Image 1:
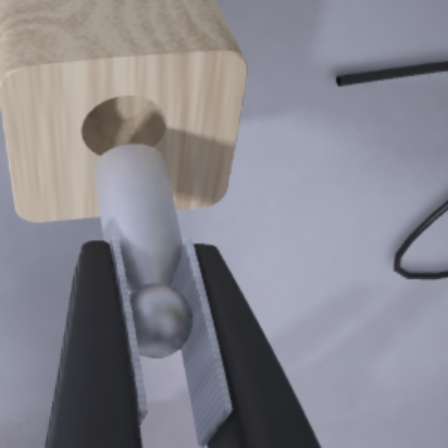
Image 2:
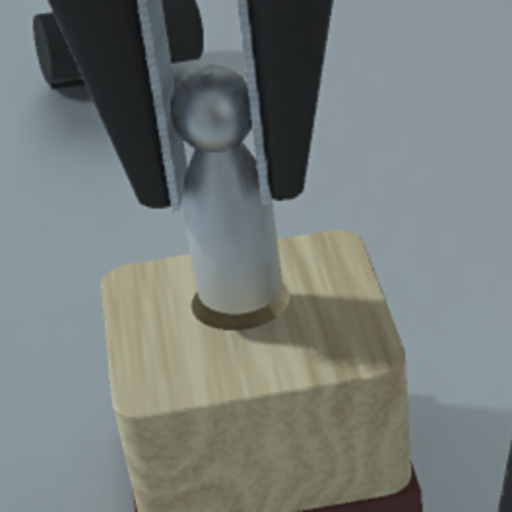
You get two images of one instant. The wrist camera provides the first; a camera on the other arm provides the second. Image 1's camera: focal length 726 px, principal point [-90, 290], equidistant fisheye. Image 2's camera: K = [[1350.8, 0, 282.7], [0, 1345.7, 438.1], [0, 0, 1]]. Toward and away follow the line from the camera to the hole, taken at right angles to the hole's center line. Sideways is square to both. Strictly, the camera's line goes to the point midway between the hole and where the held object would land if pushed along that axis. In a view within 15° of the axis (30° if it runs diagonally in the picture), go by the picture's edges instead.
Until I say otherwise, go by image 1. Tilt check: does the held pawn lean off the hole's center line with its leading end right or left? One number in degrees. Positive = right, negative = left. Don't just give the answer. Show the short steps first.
Leading end at [128, 166]
30 mm back along its center line: [152, 301]
If it were straight, that would be at [155, 295]
The difference has a component of 3.8 px left
At about 5.82 px/mm, that's 3.8 / 5.82 = 0.7 mm
Its tail end leans asin(0.7 / 30) = 1° that way, so its leading end points right
Answer: +1

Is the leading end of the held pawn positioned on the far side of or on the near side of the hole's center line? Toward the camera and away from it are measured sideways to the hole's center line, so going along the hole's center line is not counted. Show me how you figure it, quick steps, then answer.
Image 1: leading end at [128, 166], hole at [124, 128]
Image 2: leading end at [240, 288], hole at [240, 300]
Let g be the gap along the axis, d the offset away from image 1's camera, and s the offset to the right in image 1
s ≈ -0.8 mm
In image 1 it looks 7.3 mm out along the axis: 0.7 g + 0.72 d = 7.3
In image 2 it looks 1.9 mm out along the axis: 0.82 g - 0.56 d + 0.13 s = 1.9
Solving: g = 5.6 mm, d = 4.7 mm
Answer: far side

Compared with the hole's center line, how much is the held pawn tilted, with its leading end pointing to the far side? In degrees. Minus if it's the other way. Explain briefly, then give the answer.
If it were straight, the held pawn would be seen about 47° from end-on
It's seen about 51° from end-on
Its tail end leans 51 - 47 = 4° to the far side, so its leading end points to the near side
Answer: -4
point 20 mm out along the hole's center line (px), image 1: [142, 206]
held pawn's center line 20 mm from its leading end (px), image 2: [225, 187]
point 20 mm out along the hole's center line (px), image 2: [225, 199]
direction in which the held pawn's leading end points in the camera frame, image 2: [0.10, 0.71, 0.70]
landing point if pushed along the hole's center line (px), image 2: [244, 316]
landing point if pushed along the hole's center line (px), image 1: [124, 145]

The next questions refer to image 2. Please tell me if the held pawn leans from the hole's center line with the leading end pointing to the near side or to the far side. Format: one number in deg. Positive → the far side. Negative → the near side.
+4

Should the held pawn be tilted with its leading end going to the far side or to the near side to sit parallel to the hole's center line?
near side
